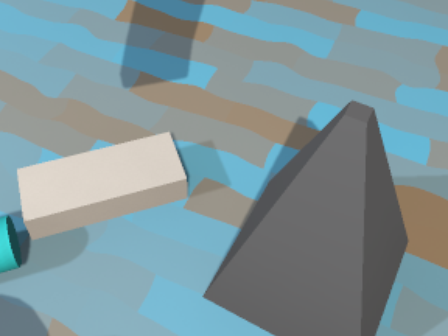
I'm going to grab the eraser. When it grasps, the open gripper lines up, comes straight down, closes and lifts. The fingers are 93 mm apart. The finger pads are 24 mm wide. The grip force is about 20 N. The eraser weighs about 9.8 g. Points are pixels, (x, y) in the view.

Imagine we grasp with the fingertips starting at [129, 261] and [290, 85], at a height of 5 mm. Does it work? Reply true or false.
false
